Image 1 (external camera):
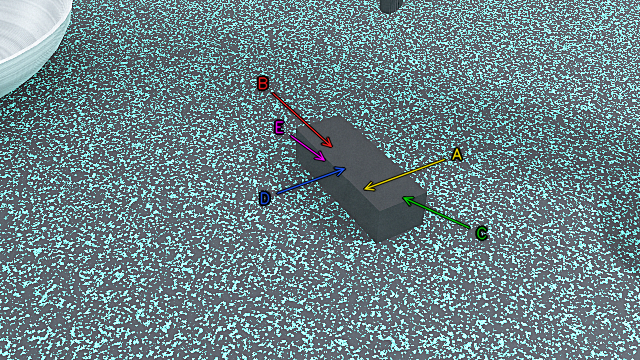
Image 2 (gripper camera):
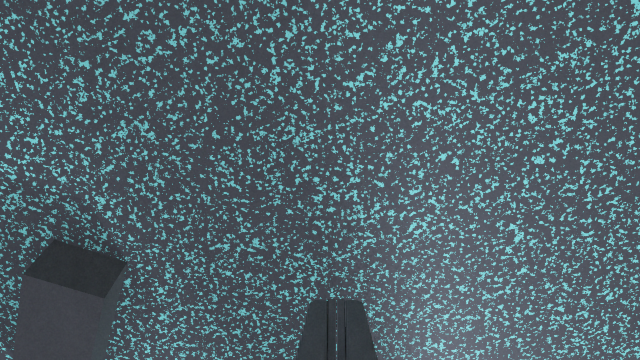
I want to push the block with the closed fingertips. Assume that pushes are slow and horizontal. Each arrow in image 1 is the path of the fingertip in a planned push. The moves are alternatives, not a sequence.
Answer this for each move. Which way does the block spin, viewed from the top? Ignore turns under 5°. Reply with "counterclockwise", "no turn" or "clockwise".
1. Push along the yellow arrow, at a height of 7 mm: clockwise
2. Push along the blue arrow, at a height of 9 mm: clockwise
